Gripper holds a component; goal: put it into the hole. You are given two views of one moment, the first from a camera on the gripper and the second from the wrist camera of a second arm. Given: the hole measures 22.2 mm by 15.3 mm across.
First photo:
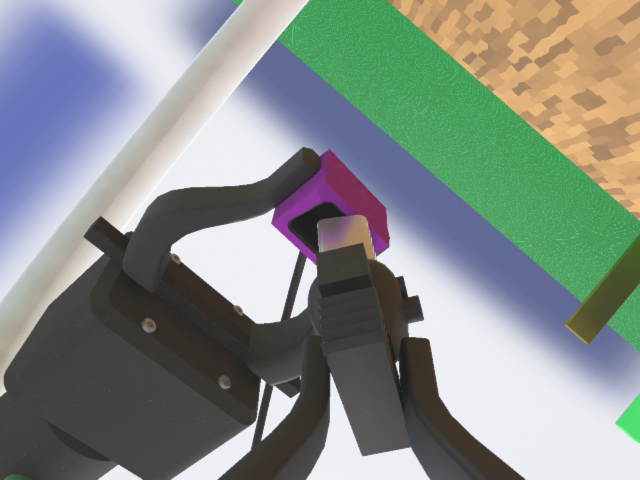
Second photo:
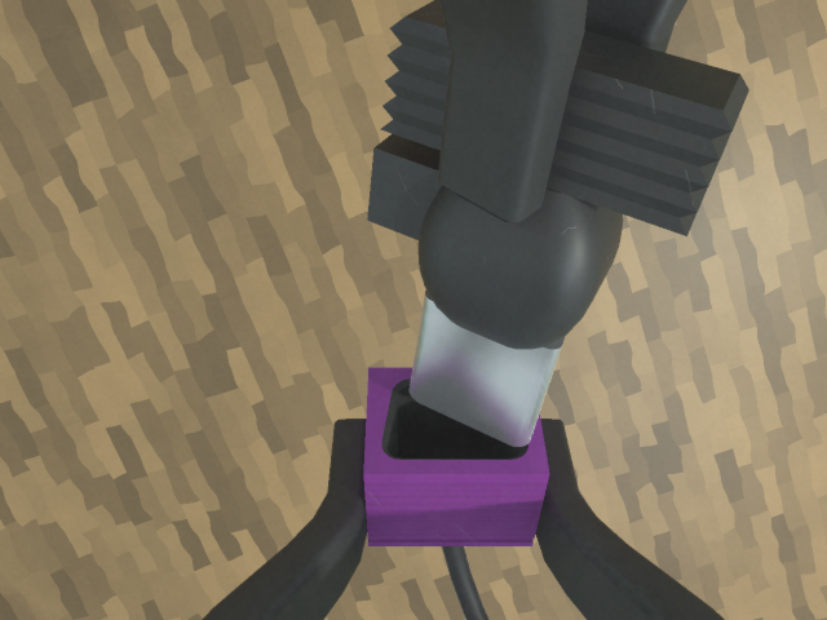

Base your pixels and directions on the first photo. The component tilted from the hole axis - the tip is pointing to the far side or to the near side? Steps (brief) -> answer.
If it were straight, the component would be seen about 34° from end-on
It's seen about 37° from end-on
Its back end leans 37 - 34 = 3° to the far side, so its tip points to the near side
Final answer: Near side
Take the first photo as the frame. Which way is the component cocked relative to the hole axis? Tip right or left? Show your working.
Tip at (347, 241)
50 mm back along its center line: (366, 366)
If it were straight, that would be at (341, 360)
The difference has a component of 25.3 px right
At about 4.22 px/mm, that's 25.3 / 4.22 = 6.0 mm
Its back end leans asin(6.0 / 50) = 7° that way, so its tip points left
Final answer: Left
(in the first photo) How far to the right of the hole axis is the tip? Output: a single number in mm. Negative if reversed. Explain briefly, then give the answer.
Tip at (347, 241), hole at (329, 234)
Gap along the axis ≈ 1.4 mm
Pushed straight in, it lands at (347, 239)
Its miss has a component of 18.1 px right
Scale that way ≈ 3.23 px/mm
Offset = 18.1 / 3.23 = 5.6 mm
Final answer: 5.6
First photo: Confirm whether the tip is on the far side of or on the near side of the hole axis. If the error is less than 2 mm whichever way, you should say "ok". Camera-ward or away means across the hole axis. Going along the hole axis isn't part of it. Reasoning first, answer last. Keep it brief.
The first photo: tip at (347, 241), hole at (329, 234)
The second photo: tip at (480, 397), hole at (453, 417)
Let g be the gap along the axis, d the offset away from the first photo's camera, and s the offset to the right in the first photo
s ≈ 5.6 mm
In the first photo it looks 1.6 mm out along the axis: 0.55 g + 0.83 d - 0.02 s = 1.6
In the second photo it looks 3.7 mm out along the axis: 0.62 g - 0.49 d + 0.61 s = 3.7
Solving: g = 1.4 mm, d = 1.2 mm
Final answer: ok
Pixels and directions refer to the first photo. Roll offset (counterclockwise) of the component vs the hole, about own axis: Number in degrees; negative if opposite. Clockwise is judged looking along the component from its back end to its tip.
-28
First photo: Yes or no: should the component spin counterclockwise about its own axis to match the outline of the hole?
Yes
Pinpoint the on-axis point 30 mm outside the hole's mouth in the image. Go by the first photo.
(323, 296)
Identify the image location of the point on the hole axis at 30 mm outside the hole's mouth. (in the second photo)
(462, 285)
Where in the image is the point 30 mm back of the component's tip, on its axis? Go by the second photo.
(516, 256)
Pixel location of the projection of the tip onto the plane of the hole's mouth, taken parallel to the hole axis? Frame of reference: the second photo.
(479, 402)
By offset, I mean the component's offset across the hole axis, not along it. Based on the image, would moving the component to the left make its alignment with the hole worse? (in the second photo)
No
